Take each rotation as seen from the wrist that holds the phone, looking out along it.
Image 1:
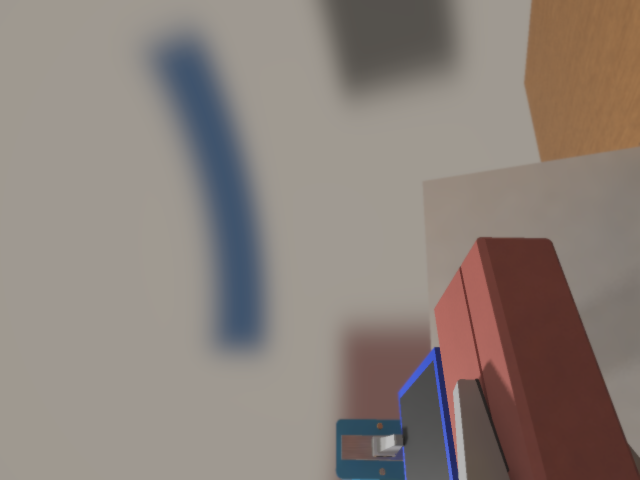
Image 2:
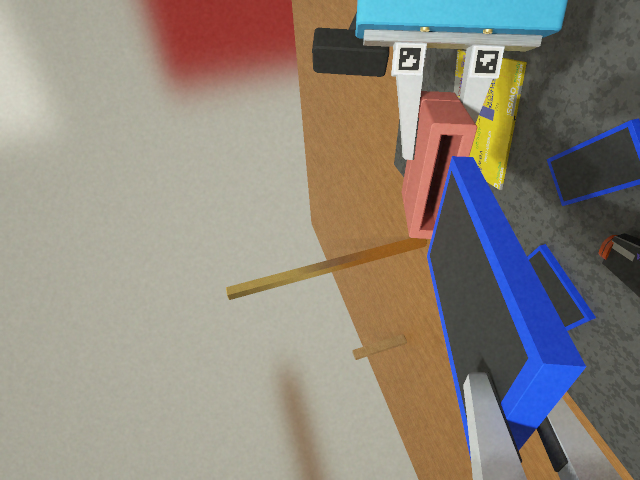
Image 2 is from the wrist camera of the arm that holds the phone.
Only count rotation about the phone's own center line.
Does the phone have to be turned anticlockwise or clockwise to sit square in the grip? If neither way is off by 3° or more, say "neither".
neither

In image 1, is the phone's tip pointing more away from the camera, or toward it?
Toward
